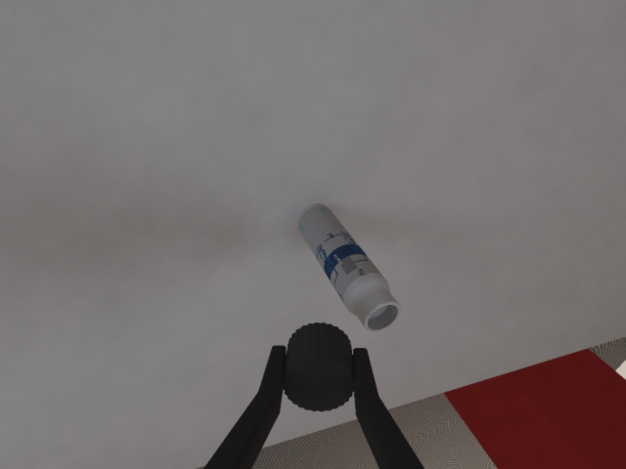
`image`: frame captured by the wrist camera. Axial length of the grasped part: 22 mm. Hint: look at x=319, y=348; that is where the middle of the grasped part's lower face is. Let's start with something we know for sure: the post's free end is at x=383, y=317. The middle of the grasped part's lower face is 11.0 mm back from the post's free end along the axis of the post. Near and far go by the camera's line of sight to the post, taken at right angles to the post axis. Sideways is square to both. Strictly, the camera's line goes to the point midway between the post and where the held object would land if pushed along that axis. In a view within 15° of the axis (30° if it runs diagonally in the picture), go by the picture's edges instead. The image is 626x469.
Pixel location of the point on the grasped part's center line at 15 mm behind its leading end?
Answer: x=318, y=373
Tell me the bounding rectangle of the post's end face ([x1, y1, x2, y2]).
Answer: [364, 302, 400, 332]
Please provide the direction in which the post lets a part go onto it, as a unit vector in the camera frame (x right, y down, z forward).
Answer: [-0.36, -0.54, 0.76]
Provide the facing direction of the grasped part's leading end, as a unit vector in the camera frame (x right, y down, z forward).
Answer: [0.03, -0.41, 0.91]
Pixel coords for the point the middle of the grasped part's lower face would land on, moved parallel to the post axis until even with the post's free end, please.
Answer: x=311, y=330
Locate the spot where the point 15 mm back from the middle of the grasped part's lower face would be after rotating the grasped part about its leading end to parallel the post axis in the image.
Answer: x=332, y=375
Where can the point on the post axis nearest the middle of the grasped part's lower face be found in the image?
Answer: x=393, y=333
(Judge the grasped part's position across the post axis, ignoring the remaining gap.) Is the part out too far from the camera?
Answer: No
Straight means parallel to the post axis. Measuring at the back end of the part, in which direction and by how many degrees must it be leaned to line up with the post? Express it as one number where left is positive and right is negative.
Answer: -16°
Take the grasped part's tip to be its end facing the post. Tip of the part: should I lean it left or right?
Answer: Left.
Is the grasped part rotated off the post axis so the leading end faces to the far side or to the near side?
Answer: Far side
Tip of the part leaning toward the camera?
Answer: No
